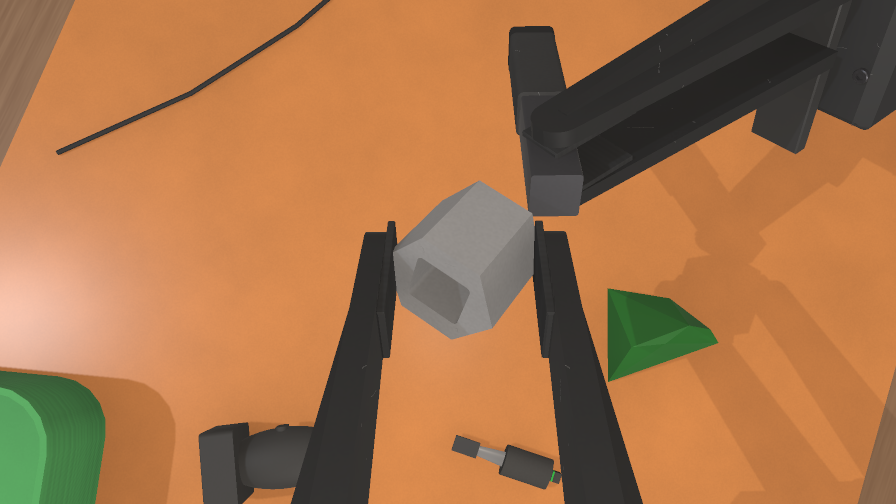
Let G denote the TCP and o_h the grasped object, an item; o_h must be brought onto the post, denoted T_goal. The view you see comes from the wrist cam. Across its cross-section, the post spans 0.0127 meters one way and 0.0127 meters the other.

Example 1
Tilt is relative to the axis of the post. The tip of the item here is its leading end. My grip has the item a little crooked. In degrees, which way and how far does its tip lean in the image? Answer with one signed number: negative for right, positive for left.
-30°

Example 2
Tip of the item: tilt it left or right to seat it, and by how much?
Left by 30°

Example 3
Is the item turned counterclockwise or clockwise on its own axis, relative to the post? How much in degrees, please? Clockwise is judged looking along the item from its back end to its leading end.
17° clockwise

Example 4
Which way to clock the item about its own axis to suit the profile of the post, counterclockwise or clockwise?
Counterclockwise
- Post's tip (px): (555, 196)
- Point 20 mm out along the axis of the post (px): (564, 250)
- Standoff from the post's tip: 13.2 mm
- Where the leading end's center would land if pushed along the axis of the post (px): (489, 196)
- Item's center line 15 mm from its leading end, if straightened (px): (493, 275)
